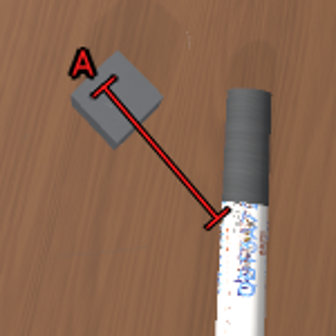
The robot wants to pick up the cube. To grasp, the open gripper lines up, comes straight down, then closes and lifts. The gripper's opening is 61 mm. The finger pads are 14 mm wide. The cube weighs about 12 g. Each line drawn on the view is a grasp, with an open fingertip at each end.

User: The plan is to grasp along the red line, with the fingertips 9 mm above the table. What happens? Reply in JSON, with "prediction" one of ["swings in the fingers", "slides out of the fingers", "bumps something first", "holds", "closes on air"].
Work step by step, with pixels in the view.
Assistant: Open fingertips: (103, 86) and (217, 218)
Way in: a finger hits the cube at (112, 55).
Answer: {"prediction": "bumps something first"}
